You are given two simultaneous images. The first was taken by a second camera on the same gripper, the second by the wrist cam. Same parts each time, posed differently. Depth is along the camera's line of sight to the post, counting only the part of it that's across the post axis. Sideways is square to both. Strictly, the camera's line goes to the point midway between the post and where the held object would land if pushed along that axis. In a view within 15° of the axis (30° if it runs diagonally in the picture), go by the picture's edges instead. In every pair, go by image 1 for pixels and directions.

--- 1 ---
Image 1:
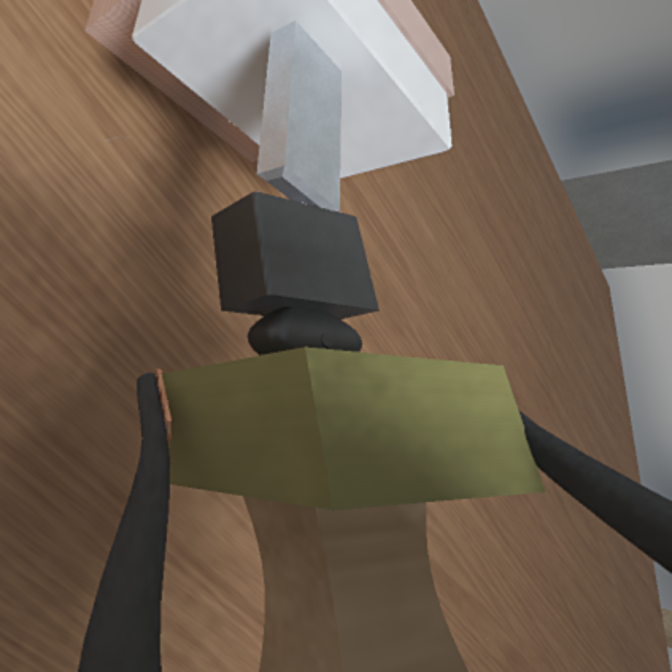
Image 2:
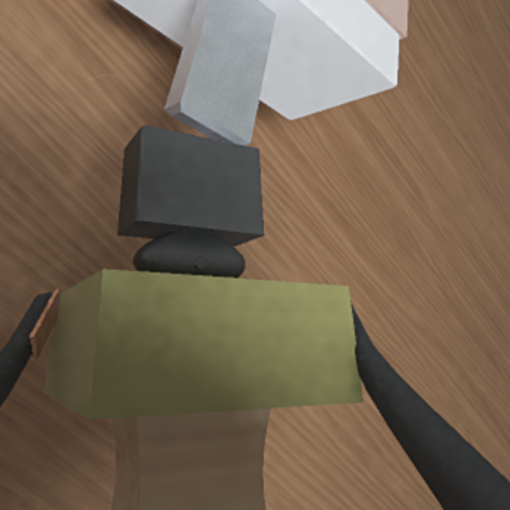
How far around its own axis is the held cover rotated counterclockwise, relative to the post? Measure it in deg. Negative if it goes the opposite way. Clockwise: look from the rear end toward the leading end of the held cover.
+13.5

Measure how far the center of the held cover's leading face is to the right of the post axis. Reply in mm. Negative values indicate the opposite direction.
-3.2

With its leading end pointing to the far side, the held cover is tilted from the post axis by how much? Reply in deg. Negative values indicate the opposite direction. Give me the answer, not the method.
-4.8

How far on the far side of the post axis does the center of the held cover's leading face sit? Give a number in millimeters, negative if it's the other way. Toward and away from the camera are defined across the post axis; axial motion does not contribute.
+0.3

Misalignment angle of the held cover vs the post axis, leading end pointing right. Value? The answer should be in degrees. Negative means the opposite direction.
-12.0

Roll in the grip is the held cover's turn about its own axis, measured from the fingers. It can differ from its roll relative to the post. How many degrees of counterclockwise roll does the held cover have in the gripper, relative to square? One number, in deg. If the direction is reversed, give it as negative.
-25.5
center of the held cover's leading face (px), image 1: (283, 216)
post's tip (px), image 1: (299, 198)

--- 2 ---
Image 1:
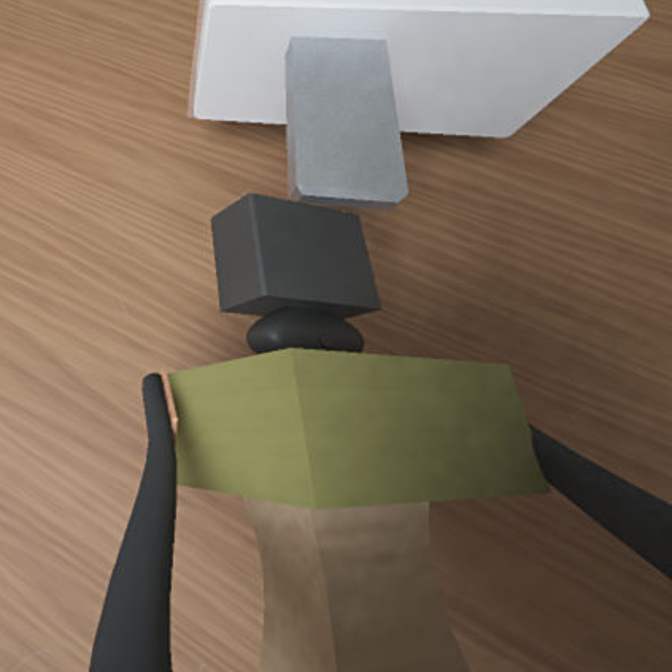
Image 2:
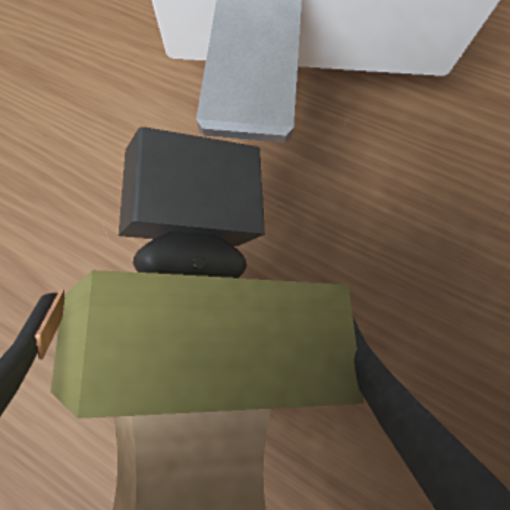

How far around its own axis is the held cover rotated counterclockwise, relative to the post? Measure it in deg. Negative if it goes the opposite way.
-27.2

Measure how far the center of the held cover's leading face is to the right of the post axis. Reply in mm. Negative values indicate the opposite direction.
-13.9

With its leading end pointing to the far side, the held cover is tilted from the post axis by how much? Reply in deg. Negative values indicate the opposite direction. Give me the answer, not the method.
-3.4

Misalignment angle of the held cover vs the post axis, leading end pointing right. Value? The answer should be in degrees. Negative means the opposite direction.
-7.3

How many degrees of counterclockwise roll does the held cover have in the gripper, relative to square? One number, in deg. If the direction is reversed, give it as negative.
-22.0
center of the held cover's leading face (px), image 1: (283, 216)
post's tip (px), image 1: (346, 202)

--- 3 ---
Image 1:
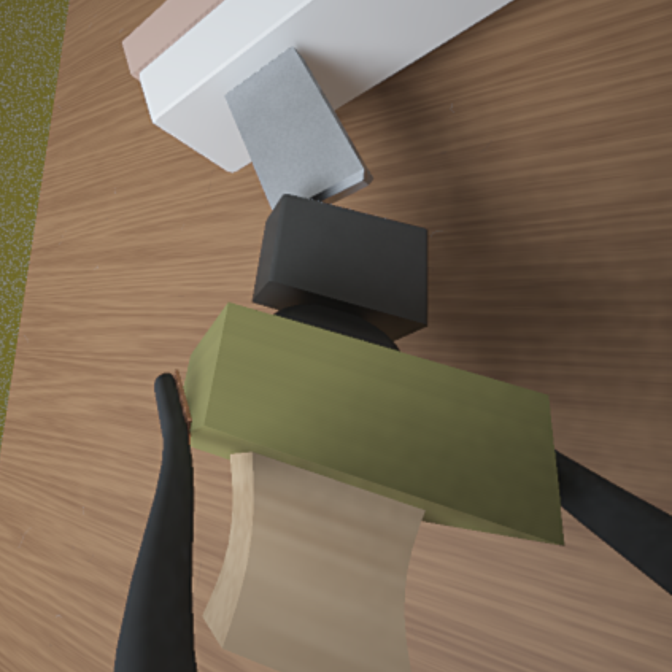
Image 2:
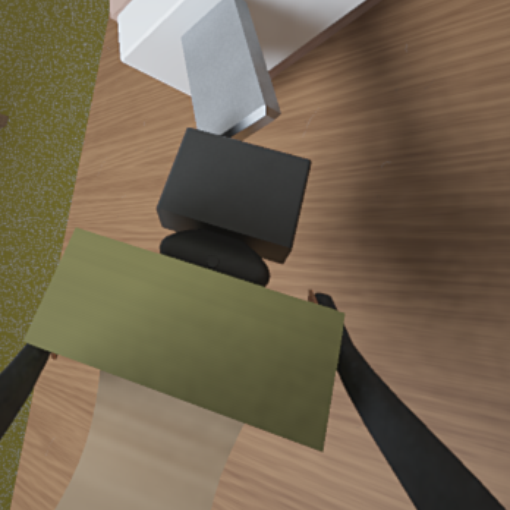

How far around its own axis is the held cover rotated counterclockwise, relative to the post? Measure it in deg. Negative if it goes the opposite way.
-44.6

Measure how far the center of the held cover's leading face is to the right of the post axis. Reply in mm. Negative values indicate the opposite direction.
+1.0

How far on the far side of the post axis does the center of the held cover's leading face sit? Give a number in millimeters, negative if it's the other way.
-2.2

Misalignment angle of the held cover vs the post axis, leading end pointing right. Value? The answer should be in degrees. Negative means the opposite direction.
+25.1

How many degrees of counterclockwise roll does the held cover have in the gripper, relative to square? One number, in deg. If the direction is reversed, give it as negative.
+1.1
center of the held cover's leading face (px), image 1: (340, 224)
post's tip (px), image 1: (325, 203)

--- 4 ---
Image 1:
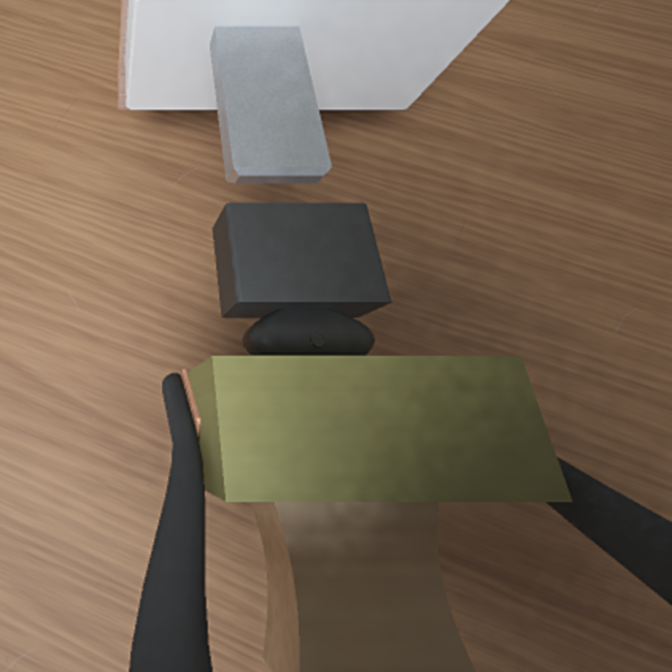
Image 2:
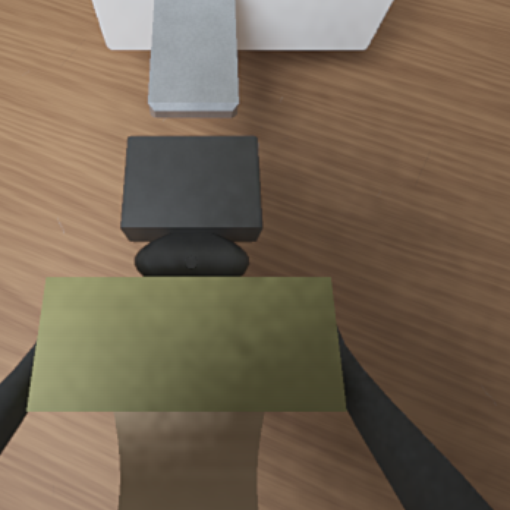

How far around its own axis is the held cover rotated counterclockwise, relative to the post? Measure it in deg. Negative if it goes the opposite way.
0.0

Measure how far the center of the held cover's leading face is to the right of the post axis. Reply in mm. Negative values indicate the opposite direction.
0.0

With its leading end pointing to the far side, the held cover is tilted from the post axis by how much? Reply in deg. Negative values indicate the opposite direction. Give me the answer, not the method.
0.0

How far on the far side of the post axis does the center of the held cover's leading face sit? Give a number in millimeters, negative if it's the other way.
0.0

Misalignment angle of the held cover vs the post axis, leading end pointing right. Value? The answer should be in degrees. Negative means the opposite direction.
0.0

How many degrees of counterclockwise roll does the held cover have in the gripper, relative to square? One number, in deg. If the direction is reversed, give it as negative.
0.0
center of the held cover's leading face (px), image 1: (285, 216)
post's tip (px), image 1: (278, 179)

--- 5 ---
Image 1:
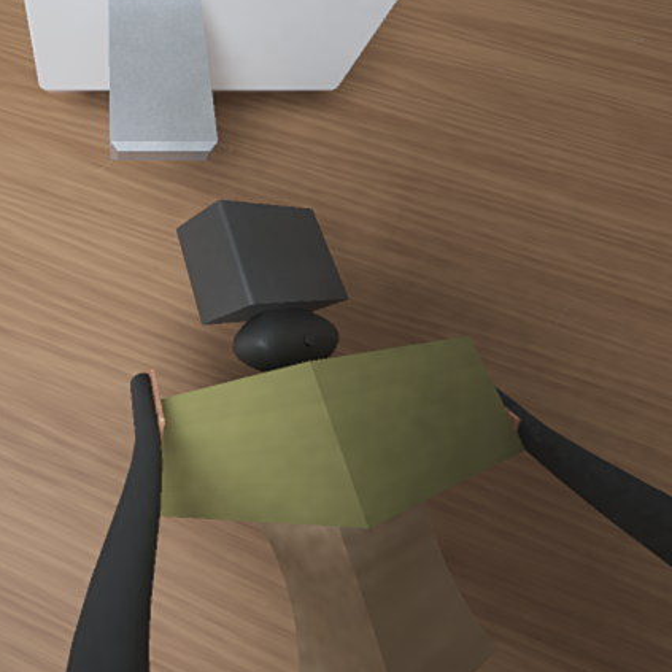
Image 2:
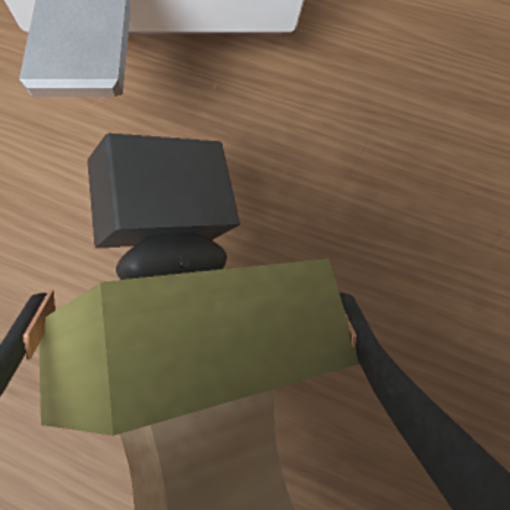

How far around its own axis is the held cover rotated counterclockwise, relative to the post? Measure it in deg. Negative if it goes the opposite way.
-30.0

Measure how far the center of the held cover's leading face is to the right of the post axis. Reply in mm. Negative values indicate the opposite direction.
+17.8

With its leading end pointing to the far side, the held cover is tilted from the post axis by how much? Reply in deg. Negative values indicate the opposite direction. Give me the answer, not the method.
-2.8

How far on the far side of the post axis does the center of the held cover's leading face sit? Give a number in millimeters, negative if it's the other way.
+15.3

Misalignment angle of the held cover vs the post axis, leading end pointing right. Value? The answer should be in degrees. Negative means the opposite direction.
-10.2

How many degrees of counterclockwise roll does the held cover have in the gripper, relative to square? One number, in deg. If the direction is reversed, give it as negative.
-30.1
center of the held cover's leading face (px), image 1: (245, 218)
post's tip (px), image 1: (162, 155)
